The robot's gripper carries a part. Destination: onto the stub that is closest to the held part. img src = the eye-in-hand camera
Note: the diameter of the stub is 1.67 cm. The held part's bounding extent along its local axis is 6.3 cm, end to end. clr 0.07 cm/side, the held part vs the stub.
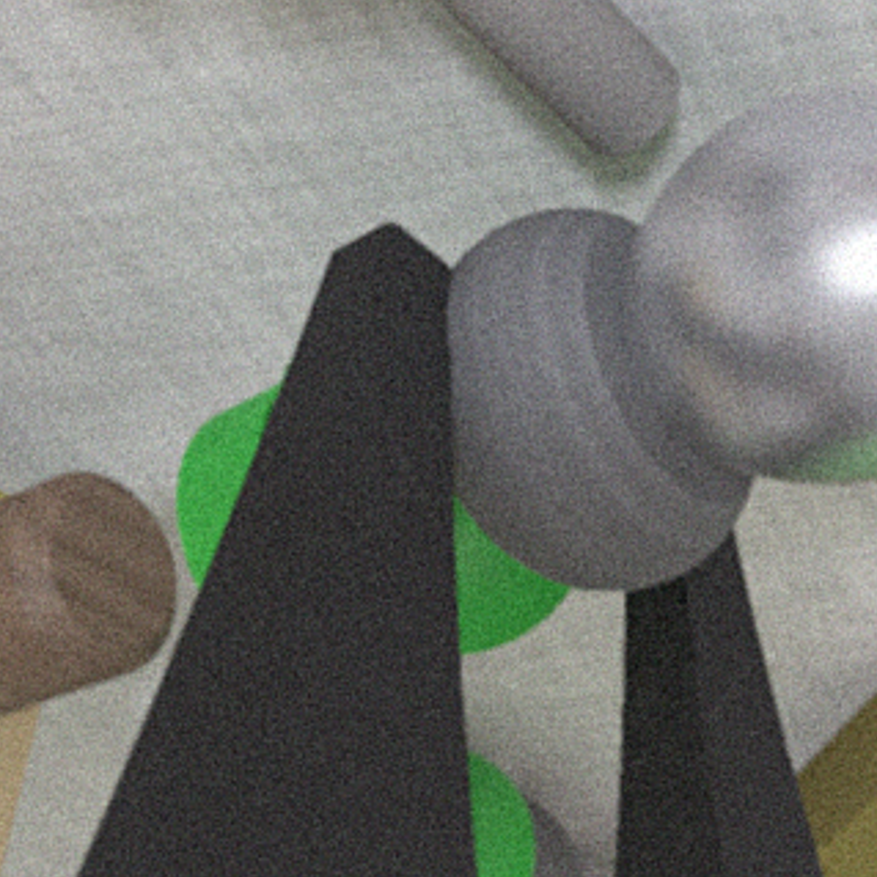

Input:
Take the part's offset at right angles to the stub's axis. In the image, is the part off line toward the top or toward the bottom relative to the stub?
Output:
Toward the bottom
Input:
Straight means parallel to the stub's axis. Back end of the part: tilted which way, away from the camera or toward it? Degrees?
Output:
Away from the camera, 3.1°
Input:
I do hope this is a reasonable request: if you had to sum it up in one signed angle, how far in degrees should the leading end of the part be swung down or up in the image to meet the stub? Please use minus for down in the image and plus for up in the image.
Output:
+3.8°
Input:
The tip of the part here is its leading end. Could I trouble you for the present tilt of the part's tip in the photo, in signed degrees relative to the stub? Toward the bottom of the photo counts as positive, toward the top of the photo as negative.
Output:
+3.8°
